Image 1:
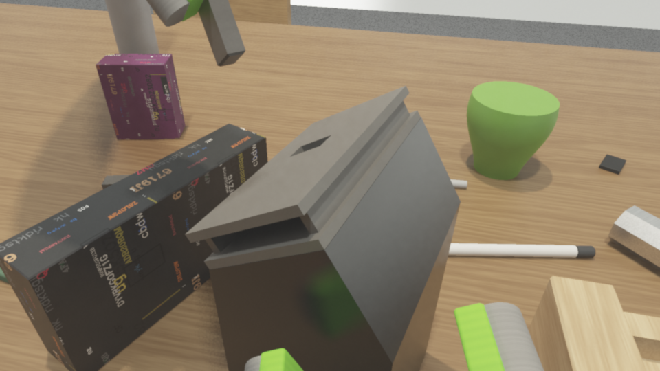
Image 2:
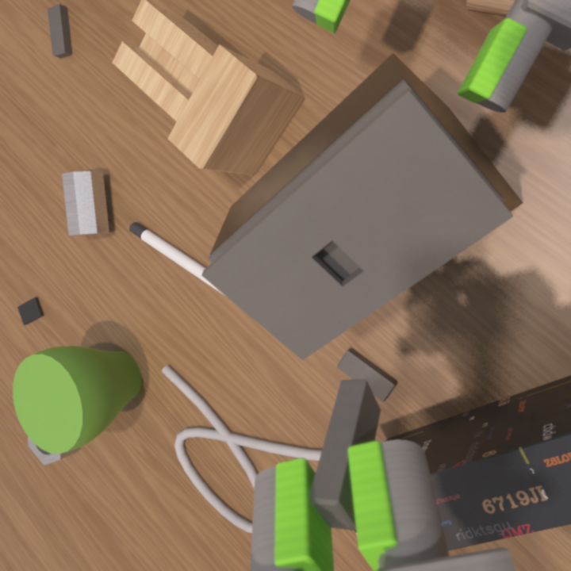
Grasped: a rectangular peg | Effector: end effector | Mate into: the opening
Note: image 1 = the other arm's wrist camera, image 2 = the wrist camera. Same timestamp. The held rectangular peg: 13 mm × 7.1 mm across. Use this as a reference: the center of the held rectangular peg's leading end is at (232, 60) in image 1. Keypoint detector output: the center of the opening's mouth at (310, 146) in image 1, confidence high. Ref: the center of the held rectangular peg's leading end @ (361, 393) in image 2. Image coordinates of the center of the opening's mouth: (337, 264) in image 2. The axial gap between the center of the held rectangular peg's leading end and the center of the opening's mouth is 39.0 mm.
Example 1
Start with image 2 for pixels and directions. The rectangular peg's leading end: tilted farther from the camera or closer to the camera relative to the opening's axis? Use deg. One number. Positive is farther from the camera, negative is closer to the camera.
-10.2
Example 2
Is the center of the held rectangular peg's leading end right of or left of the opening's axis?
Right
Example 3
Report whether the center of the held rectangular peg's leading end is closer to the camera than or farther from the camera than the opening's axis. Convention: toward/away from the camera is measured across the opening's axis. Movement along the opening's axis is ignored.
Farther
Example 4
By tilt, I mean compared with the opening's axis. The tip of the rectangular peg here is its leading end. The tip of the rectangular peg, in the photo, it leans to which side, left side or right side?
right
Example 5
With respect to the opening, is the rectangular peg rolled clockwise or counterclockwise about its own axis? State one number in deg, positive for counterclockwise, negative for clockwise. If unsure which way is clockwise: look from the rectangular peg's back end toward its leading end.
-23.4
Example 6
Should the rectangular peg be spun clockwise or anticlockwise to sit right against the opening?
anticlockwise
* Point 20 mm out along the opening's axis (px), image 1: (282, 96)
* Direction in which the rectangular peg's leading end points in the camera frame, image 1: [0.32, 0.94, 0.09]
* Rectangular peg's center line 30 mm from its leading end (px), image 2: (336, 499)
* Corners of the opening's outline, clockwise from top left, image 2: (311, 257), (332, 240), (363, 271), (342, 286)
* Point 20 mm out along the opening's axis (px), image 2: (336, 300)
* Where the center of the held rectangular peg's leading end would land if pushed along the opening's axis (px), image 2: (358, 308)
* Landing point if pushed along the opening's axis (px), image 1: (284, 151)
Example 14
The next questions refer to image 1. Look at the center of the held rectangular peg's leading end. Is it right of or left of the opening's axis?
Left
